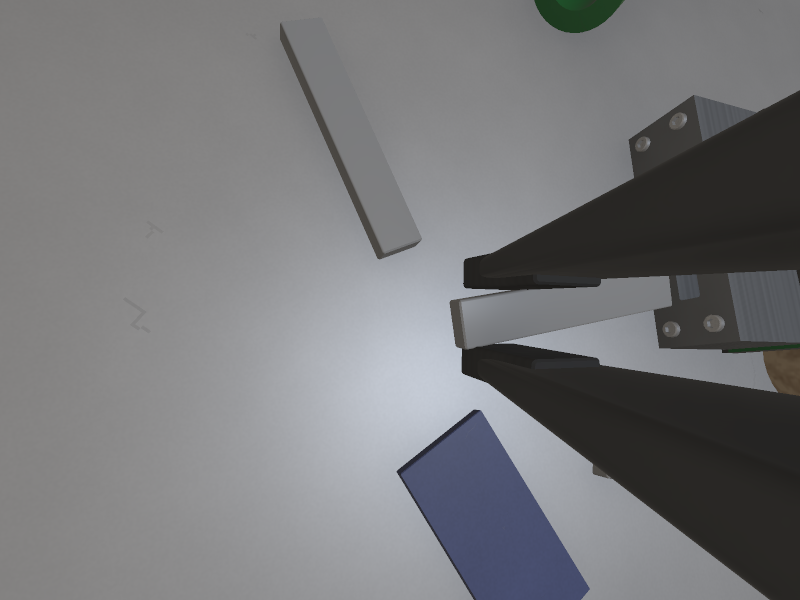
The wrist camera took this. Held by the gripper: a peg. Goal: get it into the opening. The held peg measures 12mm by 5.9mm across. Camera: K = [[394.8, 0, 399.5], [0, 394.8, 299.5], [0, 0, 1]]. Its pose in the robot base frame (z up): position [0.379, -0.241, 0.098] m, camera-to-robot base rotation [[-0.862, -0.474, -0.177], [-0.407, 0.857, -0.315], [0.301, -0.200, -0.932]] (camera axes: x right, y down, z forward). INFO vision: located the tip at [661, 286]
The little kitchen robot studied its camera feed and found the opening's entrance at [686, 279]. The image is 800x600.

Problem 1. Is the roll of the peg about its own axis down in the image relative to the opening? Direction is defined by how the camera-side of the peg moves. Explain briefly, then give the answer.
Across its tip, its midline runs from [659, 267] to [663, 304]
Matched to the opening, that would run from [655, 268] to [667, 304]
So it's rolled about 11° down in the image
=> Yes
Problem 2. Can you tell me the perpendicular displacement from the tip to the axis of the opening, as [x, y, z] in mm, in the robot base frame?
[1.2, -2.4, 0.7]
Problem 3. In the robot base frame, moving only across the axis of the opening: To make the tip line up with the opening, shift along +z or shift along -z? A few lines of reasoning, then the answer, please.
Move down in the image ≈ -2.8 mm, along [-0.42, 0.85, -0.32]
Move farther from the camera ≈ 0.1 mm, along [0.14, -0.29, -0.95]
z: -2.8 × -0.32 + 0.1 × -0.95 = 0.8 mm
=> +z
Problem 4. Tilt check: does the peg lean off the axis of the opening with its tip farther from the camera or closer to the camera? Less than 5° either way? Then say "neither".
neither
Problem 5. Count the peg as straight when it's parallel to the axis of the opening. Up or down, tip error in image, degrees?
Up 11°
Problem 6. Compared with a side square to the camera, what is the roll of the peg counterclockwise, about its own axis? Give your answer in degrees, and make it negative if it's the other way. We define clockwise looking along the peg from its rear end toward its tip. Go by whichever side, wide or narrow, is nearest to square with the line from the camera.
-8
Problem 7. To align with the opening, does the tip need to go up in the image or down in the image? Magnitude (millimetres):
Up, 2.8 mm
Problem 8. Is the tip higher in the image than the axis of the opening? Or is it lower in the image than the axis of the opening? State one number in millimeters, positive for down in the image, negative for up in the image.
2.8
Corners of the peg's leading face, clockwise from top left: [651, 268], [667, 266], [671, 304], [655, 304]
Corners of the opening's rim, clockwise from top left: [673, 262], [693, 256], [700, 296], [680, 300]
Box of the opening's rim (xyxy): [673, 256, 700, 300]
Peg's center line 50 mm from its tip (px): [519, 312]
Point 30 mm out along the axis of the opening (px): [608, 271]
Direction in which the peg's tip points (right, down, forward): [0.94, -0.15, 0.31]
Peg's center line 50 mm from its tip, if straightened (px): [516, 274]
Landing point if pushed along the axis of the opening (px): [685, 288]
